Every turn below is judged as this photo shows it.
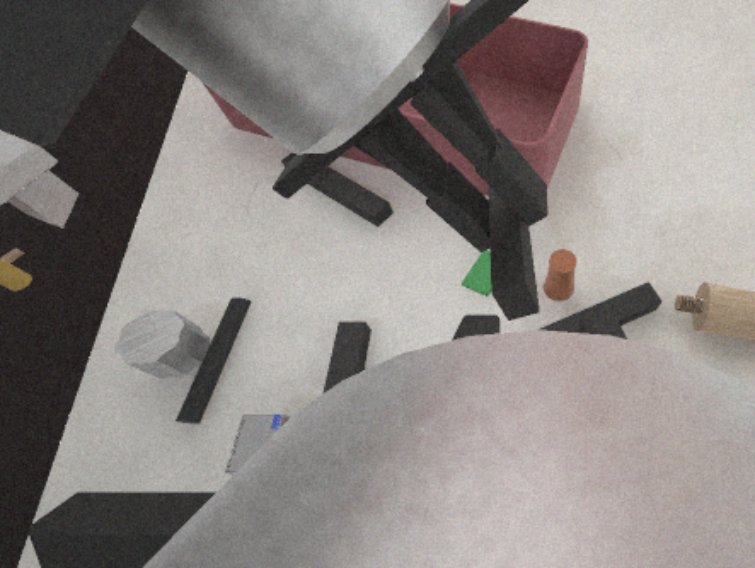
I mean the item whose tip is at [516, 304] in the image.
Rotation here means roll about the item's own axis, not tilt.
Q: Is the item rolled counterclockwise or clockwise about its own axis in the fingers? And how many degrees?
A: 18° clockwise
